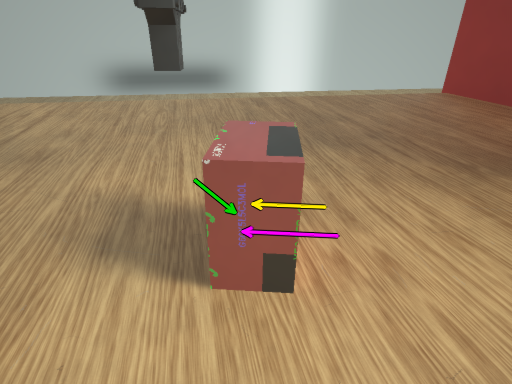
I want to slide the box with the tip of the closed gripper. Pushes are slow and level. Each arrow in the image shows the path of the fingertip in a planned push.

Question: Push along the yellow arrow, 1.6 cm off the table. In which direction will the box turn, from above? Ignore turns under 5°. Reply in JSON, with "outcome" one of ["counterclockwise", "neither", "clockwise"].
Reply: {"outcome": "counterclockwise"}
